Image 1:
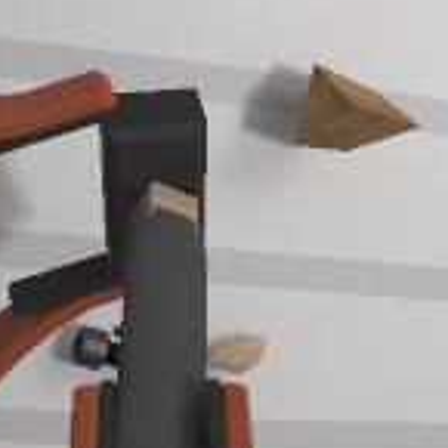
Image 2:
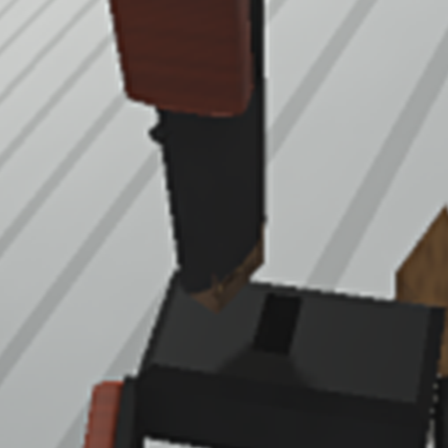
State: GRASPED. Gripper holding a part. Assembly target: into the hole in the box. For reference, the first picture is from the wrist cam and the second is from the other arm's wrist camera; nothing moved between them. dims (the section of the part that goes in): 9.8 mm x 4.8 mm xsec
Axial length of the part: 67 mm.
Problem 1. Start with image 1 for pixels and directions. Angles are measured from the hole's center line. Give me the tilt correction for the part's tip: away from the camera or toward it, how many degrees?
Away from the camera, 1.7°

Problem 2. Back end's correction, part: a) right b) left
a

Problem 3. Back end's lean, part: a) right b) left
b

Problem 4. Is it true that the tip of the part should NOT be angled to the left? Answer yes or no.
no

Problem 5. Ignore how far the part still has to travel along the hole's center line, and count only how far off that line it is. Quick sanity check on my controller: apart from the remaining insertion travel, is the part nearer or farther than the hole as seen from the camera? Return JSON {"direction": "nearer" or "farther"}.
{"direction": "nearer"}

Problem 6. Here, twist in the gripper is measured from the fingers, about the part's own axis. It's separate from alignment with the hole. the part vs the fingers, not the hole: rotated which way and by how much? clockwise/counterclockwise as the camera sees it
clockwise, 25.8°

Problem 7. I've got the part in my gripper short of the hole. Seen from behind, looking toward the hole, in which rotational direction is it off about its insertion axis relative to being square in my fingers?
Clockwise

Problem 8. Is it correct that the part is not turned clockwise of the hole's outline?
No
